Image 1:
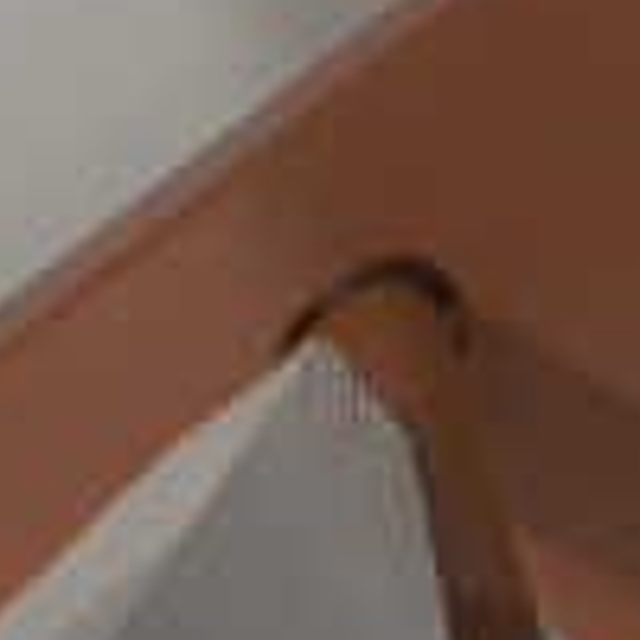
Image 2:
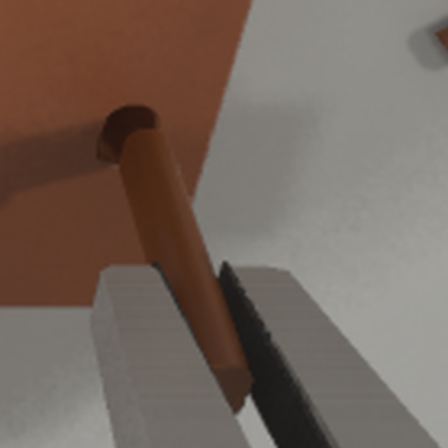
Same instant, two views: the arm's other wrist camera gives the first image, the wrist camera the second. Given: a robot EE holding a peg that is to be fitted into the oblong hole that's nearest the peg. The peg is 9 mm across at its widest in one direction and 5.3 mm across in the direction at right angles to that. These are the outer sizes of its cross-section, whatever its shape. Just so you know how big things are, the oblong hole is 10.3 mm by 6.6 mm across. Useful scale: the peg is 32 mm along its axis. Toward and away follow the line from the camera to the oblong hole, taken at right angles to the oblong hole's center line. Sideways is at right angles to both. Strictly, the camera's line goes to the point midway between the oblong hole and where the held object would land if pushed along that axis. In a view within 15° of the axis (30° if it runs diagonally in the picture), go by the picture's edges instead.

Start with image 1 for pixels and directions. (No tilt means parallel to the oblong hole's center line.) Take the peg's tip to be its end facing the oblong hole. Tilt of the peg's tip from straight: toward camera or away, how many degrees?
Toward, 6°

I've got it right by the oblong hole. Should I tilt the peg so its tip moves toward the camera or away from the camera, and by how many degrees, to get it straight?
Tip away from the camera, 6°

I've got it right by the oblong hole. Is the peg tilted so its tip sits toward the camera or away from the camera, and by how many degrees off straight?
Tip toward the camera, 6°

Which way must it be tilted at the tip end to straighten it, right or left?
right

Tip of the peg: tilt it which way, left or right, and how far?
6° to the right

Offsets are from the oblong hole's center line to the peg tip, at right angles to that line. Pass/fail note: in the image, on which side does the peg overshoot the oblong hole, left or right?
Left
